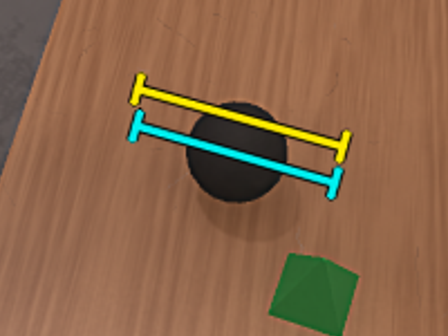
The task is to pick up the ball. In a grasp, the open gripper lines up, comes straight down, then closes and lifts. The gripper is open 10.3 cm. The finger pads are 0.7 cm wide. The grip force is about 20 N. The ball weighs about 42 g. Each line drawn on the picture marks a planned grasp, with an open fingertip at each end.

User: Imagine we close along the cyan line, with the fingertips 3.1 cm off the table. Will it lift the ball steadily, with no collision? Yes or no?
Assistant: Yes
